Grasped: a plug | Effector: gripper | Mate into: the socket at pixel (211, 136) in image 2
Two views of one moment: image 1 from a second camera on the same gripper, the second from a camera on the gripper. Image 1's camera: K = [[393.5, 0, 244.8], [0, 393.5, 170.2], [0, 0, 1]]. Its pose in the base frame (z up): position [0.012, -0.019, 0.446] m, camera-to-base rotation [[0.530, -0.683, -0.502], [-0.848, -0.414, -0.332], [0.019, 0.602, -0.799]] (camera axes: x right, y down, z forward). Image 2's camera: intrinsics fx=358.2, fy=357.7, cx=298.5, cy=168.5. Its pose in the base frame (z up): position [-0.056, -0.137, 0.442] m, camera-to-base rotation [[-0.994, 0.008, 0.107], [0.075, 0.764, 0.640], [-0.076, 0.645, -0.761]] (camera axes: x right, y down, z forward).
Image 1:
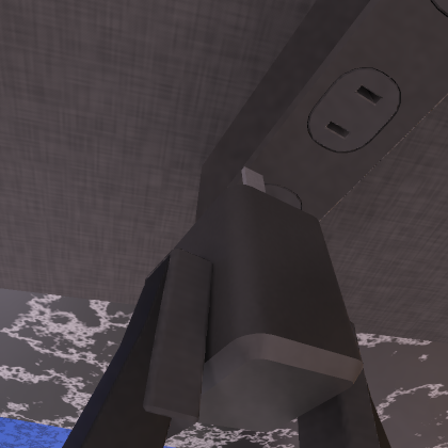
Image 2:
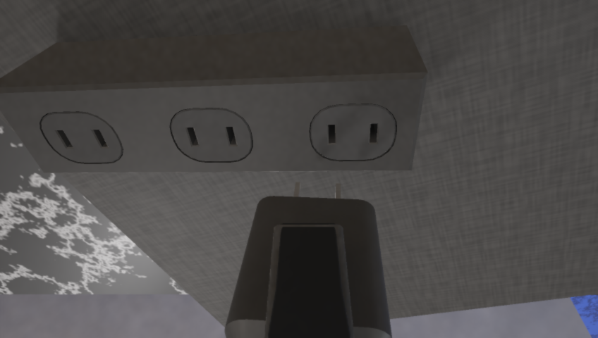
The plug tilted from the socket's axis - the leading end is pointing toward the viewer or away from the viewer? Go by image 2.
Away
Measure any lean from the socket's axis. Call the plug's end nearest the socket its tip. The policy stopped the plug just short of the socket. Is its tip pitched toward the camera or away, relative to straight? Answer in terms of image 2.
Its tip is pitched away from the camera.
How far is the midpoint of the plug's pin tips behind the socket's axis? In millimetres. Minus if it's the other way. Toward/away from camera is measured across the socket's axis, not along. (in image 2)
5.4
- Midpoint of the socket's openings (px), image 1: (353, 113)
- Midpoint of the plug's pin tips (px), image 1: (239, 186)
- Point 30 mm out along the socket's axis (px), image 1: (386, 181)
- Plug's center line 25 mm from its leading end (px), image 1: (246, 255)
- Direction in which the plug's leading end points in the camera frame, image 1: [-0.08, -0.63, 0.77]
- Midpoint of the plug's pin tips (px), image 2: (317, 189)
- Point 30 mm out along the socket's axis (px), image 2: (181, 204)
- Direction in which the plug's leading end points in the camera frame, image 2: [0.08, -0.58, 0.81]
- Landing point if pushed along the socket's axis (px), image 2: (318, 175)
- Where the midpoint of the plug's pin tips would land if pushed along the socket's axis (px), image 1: (239, 171)
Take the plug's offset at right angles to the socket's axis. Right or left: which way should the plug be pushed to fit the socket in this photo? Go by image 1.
It should be pushed to the right.
